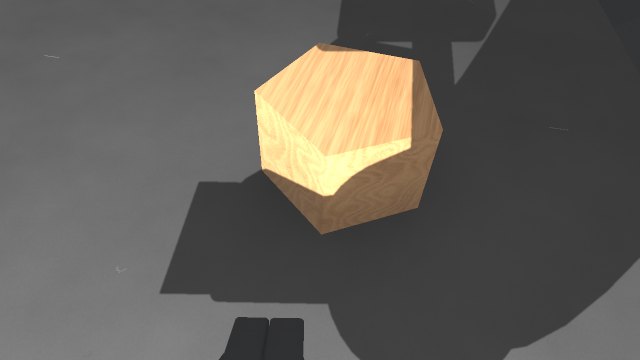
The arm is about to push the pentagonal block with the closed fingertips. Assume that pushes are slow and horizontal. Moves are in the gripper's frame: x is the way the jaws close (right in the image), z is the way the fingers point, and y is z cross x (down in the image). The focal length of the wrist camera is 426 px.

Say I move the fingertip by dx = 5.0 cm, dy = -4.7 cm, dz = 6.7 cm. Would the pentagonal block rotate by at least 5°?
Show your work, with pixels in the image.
The push goes from [269, 330] to [410, 134].
In the image, it goes mostly up.
The center of mass is at [347, 134]. Projected to the push's height, it's at [349, 121].
The push's line passes right of the center of mass.
Pushing up, right of the center of mass, turns it counterclockwise.
Answer: Yes.
